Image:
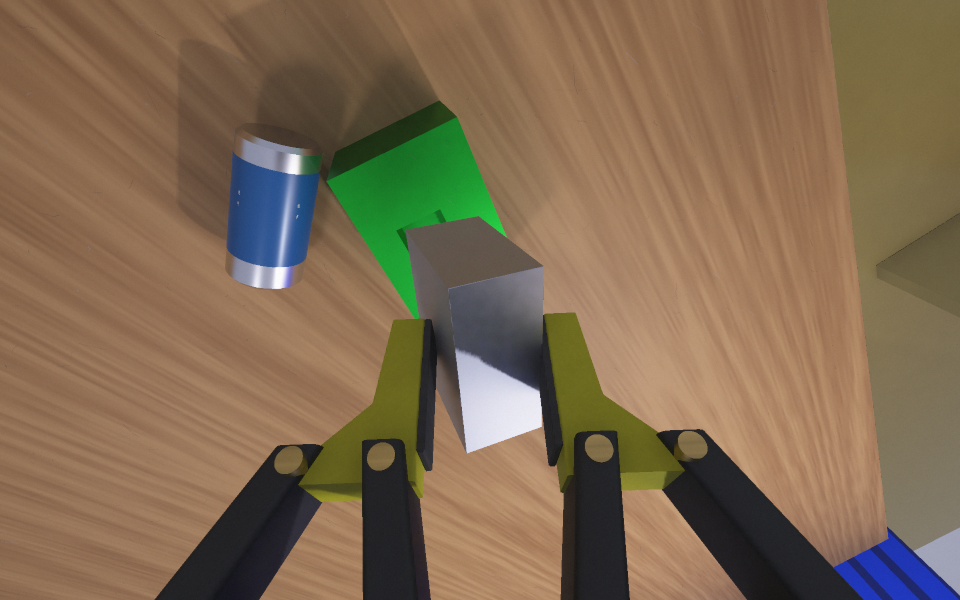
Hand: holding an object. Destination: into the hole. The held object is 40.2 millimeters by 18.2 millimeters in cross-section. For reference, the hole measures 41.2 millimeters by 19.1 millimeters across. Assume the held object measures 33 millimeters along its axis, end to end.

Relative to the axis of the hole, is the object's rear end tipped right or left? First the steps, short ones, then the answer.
Leading end at (450, 296)
30 mm back along its center line: (496, 361)
If it were straight, that would be at (474, 372)
The difference has a component of 24.6 px right
At about 4.95 px/mm, that's 24.6 / 4.95 = 5.0 mm
Its rear end leans asin(5.0 / 30) = 10° that way, so its leading end points left
Answer: right
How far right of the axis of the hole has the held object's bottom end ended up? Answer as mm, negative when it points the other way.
-0.2
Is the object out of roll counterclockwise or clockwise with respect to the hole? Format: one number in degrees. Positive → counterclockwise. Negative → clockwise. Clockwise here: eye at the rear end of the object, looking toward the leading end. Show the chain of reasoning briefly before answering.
Across its leading end, its midline runs from (417, 304) to (483, 288)
Matched to the hole, that would run from (420, 314) to (480, 278)
So it's rolled about 20° clockwise
Answer: -20
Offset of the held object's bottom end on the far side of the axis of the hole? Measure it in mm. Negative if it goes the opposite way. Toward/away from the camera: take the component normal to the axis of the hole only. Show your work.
Leading end at (450, 296), hole at (440, 261)
Gap along the axis ≈ 64.5 mm
Pushed straight in, it lands at (424, 211)
Its miss has a component of 52.9 px closer to the camera
Scale that way ≈ 2.31 px/mm
Offset = 52.9 / 2.31 = 22.9 mm
Answer: -22.9
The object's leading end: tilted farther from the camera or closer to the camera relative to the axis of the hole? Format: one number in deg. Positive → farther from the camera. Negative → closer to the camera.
1
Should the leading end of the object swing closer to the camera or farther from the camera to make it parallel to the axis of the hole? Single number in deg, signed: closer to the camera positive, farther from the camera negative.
1
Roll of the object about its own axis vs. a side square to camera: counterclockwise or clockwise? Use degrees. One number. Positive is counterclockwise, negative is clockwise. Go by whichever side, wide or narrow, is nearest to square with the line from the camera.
-25
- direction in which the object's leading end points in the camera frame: [-0.37, -0.44, 0.82]
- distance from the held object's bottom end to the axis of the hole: 22.9 mm
